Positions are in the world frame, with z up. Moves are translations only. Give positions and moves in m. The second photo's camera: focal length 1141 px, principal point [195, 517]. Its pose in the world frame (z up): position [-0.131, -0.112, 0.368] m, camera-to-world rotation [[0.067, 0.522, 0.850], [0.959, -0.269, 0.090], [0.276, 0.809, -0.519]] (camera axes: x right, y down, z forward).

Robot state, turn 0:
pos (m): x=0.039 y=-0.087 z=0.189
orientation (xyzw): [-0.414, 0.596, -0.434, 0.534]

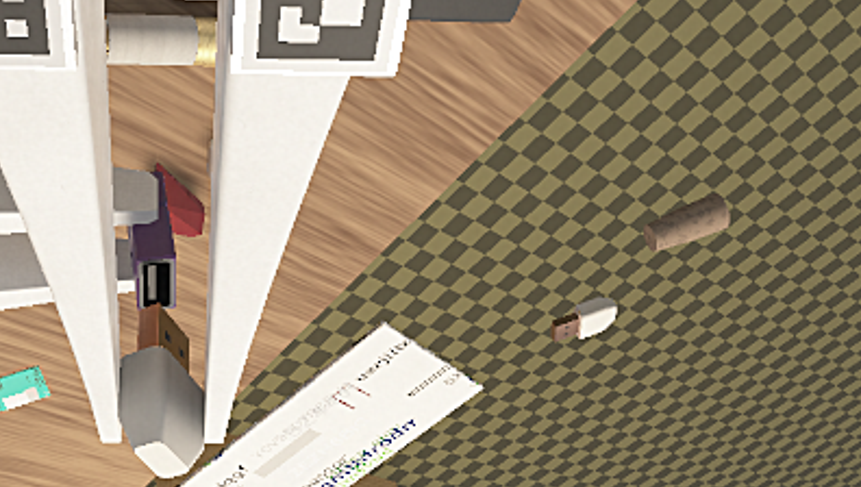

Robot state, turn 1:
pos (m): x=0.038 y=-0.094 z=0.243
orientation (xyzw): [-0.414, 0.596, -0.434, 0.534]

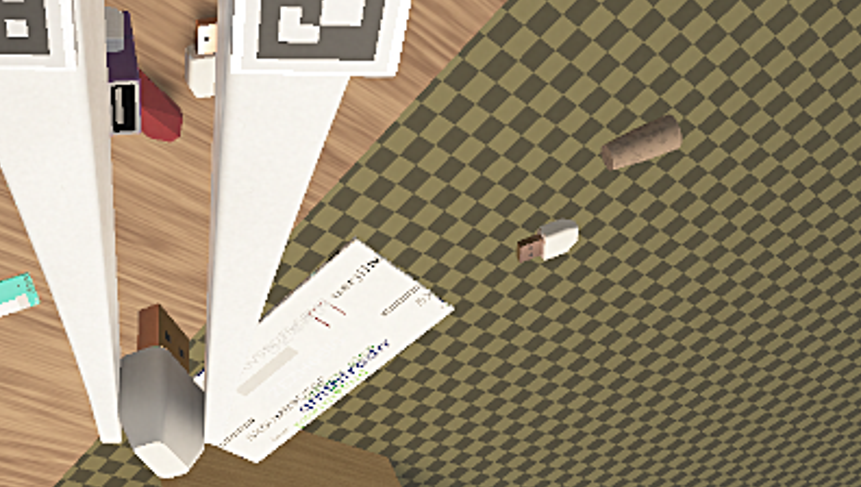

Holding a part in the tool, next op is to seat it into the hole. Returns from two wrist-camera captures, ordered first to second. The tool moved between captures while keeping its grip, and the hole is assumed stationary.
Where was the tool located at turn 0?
x=0.039 y=-0.087 z=0.189
